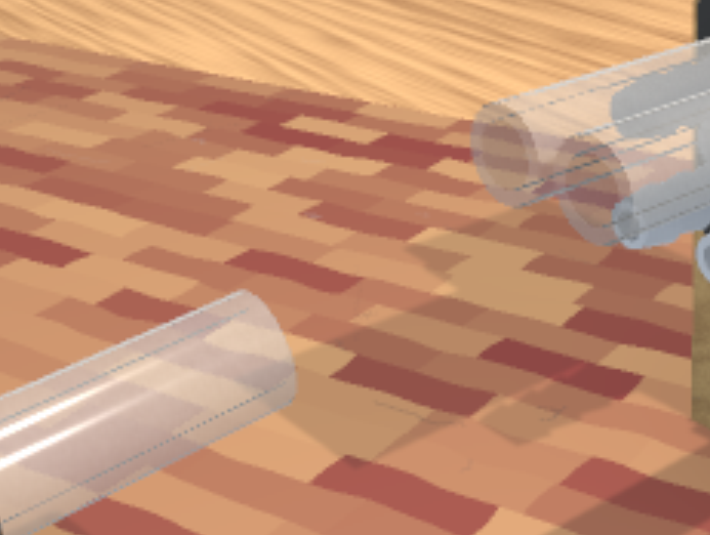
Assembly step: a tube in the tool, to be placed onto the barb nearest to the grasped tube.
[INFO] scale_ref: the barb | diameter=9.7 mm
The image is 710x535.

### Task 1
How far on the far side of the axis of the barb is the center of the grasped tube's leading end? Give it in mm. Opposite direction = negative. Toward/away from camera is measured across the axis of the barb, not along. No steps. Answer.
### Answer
-4.1

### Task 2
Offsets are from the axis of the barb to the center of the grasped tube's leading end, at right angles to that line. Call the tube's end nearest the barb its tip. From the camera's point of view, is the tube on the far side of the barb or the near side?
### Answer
The near side

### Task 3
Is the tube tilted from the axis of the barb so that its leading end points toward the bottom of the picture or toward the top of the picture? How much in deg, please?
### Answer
up, 4°

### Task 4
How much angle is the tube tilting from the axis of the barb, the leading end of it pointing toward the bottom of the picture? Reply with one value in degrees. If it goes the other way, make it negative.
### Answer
-4

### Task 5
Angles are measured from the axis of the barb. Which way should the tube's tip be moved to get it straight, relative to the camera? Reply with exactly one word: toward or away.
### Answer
away

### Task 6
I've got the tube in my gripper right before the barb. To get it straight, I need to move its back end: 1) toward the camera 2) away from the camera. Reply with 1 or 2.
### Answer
1

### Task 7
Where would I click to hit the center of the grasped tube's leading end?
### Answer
(265, 346)

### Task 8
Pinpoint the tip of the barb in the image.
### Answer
(628, 225)

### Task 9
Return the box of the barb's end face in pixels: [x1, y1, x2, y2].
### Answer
[611, 201, 646, 249]

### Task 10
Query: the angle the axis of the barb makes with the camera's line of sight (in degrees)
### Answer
50°

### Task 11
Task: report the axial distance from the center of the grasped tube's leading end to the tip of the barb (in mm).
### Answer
63.3 mm

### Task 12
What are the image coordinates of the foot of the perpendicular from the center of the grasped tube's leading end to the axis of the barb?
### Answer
(258, 372)

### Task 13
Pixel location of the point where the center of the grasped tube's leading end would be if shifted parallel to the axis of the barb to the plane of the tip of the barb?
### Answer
(639, 202)
